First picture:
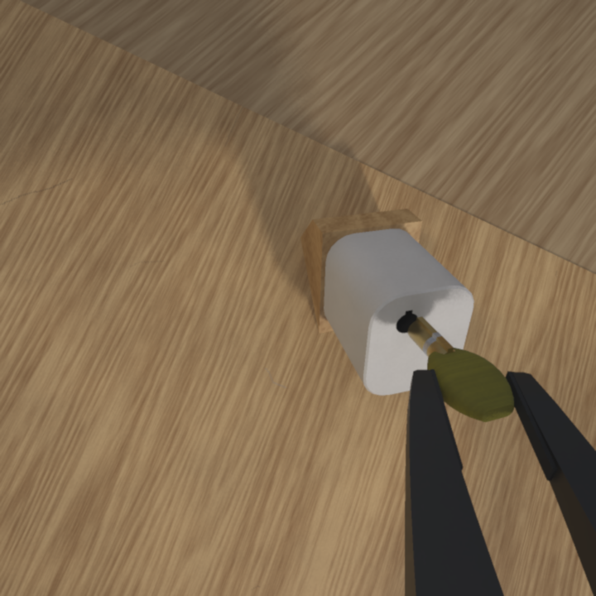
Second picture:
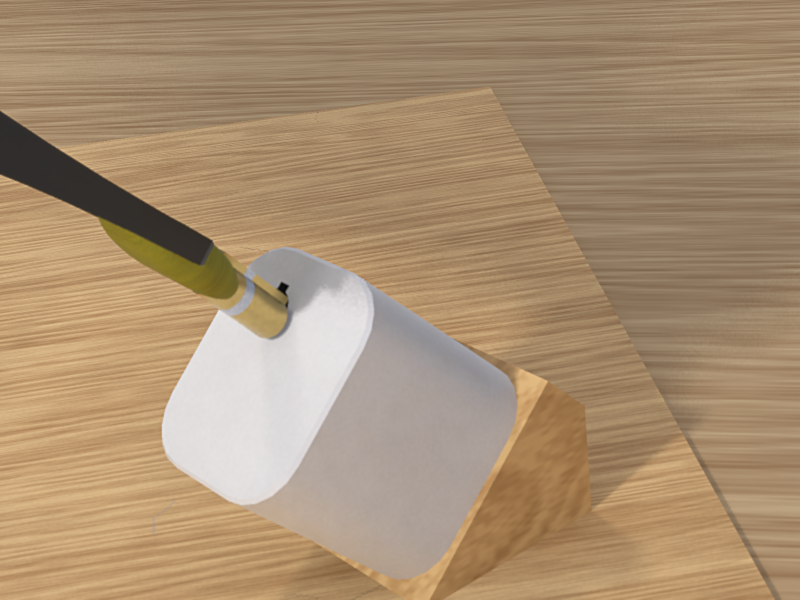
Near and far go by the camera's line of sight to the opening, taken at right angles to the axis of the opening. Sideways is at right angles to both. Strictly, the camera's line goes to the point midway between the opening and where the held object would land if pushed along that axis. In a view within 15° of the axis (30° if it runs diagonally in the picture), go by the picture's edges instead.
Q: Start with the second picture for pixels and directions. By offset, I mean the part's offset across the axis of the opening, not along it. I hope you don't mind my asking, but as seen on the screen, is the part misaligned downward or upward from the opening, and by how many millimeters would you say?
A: Downward, 2 mm
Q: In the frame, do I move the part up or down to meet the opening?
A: up
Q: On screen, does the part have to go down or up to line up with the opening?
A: Up
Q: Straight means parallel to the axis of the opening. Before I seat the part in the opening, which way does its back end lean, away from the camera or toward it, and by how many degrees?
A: Toward the camera, by 2 degrees.
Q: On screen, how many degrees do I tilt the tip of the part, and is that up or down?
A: 3°, up
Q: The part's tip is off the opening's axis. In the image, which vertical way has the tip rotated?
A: Down
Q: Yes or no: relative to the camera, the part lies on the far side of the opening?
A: No
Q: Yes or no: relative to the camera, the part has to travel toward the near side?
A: No
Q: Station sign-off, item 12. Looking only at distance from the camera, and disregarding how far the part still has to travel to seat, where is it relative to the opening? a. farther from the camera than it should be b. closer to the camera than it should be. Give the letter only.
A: b
